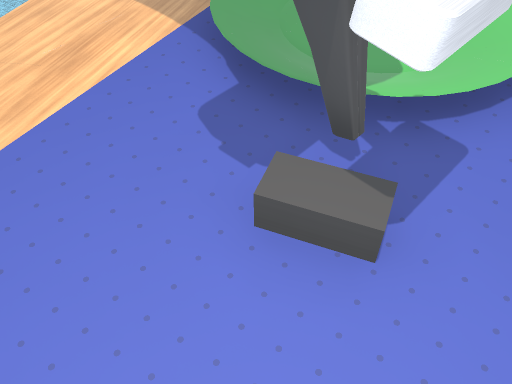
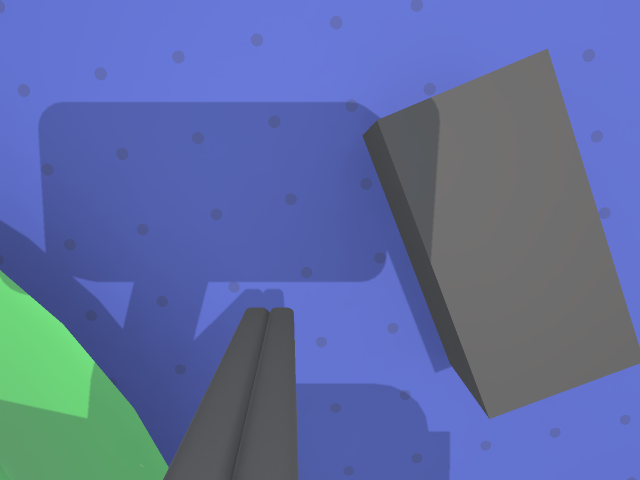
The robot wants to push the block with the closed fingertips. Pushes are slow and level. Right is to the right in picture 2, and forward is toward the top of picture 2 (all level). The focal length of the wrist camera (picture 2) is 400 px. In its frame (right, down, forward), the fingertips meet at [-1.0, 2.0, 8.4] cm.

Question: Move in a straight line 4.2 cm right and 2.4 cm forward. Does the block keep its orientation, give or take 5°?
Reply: No.
